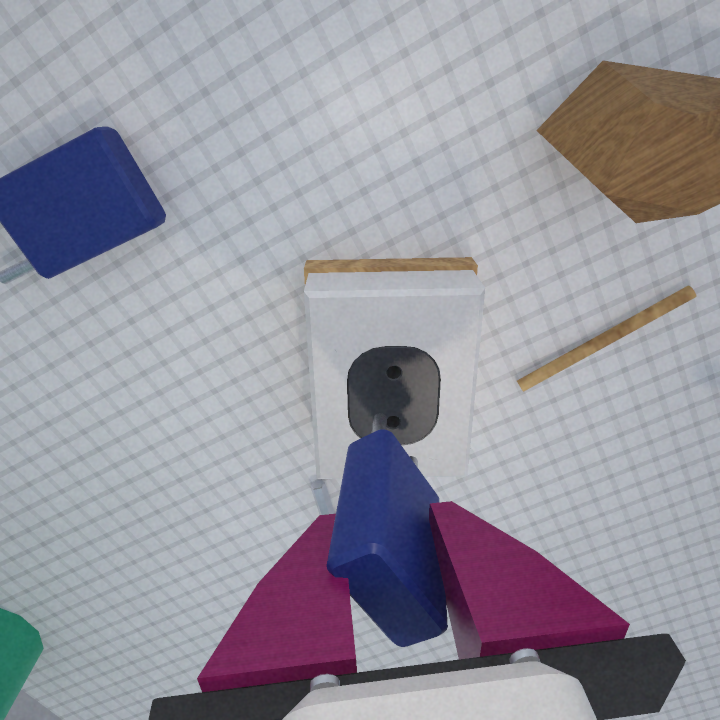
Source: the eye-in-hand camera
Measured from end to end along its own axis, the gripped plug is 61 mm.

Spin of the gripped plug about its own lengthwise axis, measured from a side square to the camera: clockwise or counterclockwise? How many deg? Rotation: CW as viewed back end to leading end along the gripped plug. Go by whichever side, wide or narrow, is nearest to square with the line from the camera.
34 deg counterclockwise
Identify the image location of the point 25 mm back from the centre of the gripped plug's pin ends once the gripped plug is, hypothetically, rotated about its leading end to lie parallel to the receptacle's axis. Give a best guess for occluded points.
(402, 491)
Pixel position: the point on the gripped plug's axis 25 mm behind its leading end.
(393, 492)
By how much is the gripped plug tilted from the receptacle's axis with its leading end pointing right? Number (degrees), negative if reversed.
6
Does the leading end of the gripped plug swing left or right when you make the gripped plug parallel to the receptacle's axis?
Left
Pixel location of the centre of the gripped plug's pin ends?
(396, 439)
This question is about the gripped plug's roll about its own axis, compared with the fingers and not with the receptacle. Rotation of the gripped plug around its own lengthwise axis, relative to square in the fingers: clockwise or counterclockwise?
Counterclockwise
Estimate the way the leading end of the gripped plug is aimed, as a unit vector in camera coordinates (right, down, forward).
[0.09, -0.46, 0.88]
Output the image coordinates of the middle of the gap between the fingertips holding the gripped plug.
(385, 518)
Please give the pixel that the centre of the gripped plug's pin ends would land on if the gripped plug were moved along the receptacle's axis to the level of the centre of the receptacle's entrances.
(393, 420)
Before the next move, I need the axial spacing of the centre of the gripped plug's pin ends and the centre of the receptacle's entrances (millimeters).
11.1
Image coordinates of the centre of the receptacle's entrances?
(393, 398)
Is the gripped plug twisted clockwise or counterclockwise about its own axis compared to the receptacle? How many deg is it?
32 deg counterclockwise
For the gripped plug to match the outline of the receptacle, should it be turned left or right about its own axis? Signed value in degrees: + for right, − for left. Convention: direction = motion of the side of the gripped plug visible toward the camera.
32
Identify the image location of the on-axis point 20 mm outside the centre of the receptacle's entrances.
(397, 432)
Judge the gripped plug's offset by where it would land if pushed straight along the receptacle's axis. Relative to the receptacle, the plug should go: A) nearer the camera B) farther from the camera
A
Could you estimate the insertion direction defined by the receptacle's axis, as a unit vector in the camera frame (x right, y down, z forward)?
[-0.01, -0.45, 0.89]
